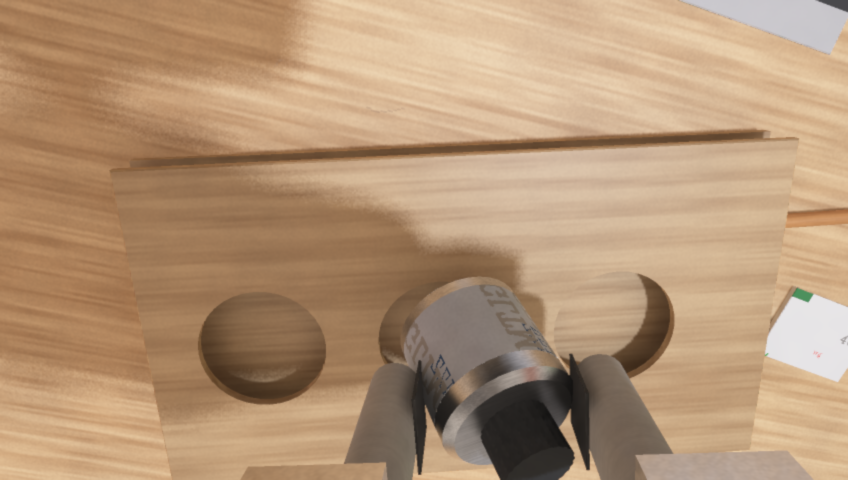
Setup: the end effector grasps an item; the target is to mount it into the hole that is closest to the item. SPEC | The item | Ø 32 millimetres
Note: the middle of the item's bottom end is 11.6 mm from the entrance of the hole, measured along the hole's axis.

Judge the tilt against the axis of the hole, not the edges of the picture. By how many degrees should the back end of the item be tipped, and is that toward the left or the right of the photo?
12°, toward the left.

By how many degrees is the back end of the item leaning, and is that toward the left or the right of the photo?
12°, toward the right.

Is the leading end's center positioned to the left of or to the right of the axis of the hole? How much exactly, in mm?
Right, 5.4 mm

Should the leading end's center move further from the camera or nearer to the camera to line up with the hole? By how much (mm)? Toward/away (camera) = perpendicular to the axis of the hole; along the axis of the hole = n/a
Further, 10.5 mm

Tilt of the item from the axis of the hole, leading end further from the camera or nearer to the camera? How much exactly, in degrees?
Nearer, 23°

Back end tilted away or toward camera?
away

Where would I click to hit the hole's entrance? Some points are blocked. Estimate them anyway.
(440, 339)

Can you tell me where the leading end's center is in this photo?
(457, 320)

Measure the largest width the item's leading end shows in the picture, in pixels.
108 px

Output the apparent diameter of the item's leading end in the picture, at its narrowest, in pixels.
70 px

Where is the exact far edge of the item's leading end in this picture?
(459, 354)

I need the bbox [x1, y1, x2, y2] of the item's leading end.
[405, 277, 506, 358]

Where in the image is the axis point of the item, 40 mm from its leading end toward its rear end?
(527, 449)

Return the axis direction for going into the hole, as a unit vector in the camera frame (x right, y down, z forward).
[-0.06, -0.32, 0.95]

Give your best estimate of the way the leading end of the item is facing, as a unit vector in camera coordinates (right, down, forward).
[-0.33, -0.59, 0.73]

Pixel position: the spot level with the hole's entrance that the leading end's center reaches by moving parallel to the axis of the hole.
(452, 301)
